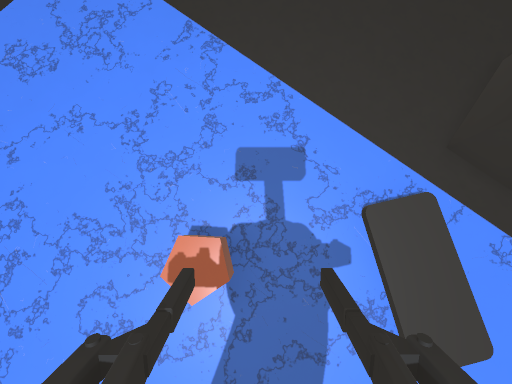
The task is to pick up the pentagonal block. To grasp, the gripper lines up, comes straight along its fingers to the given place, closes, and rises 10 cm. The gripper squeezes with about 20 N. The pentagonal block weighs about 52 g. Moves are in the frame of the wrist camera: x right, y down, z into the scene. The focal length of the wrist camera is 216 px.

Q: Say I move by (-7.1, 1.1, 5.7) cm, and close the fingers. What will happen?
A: A finger hits the pentagonal block on the way in.

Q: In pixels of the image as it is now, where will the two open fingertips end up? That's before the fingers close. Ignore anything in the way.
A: (130, 263) and (217, 262)
